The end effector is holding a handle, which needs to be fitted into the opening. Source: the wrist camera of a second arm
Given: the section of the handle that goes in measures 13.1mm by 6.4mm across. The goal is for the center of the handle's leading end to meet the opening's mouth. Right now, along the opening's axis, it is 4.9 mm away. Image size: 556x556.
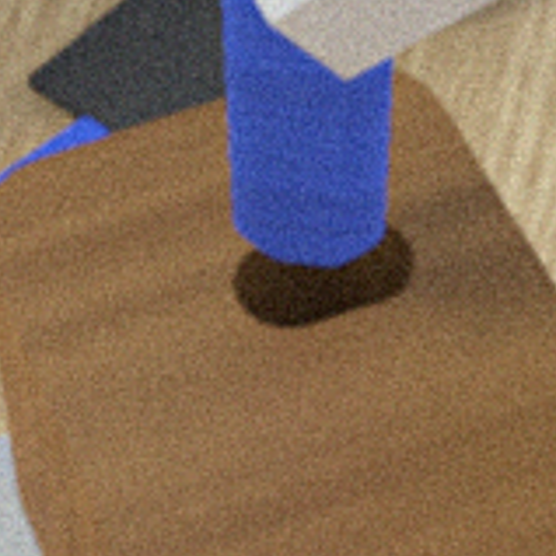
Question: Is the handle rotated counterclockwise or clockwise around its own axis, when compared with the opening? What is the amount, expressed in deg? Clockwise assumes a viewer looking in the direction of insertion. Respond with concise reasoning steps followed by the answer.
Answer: Across its leading end, its midline runs from [263, 240] to [352, 250]
Matched to the opening, that would run from [266, 259] to [349, 230]
So it's rolled about 32° clockwise
Final answer: clockwise, 32°

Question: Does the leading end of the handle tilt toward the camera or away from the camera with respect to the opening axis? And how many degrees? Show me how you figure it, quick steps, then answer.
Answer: If it were straight, the handle would be seen about 37° from end-on
It's seen about 34° from end-on
Its back end leans 37 - 34 = 3° toward the camera, so its leading end points away from the camera
Final answer: away, 3°

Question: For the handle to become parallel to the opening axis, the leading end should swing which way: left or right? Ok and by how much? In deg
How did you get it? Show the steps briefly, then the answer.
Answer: Leading end at [308, 245]
20 mm back along its center line: [308, 107]
If it were straight, that would be at [314, 96]
The difference has a component of 5.3 px left
At about 12.55 px/mm, that's 5.3 / 12.55 = 0.4 mm
Its back end leans asin(0.4 / 20) = 1° that way, so its leading end points right
Final answer: left, 1°
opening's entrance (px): [323, 272]
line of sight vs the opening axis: 37°
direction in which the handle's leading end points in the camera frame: [0.17, 0.53, 0.83]
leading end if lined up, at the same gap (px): [325, 238]
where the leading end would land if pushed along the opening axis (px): [306, 278]
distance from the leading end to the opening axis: 1.7 mm
